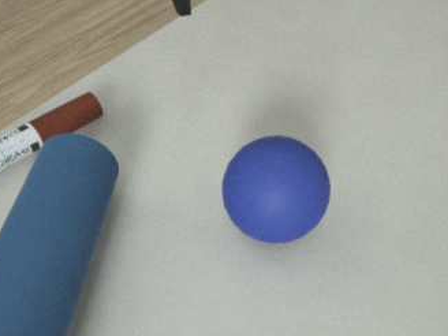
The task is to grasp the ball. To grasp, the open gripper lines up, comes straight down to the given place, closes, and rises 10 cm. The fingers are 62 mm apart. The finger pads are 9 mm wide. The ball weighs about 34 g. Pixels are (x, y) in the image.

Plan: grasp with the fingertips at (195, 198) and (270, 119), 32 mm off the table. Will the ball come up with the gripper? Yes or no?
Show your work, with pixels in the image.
Way in: clear.
The fingers overlap it by 8 mm from their tips.
They only catch its edge, so the first finger pushes it aside.
Answer: No
